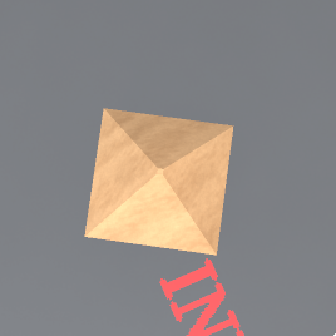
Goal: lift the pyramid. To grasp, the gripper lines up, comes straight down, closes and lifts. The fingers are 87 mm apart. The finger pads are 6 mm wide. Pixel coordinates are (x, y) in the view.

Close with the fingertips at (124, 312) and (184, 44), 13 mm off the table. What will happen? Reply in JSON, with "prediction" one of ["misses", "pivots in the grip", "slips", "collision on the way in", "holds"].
{"prediction": "slips"}
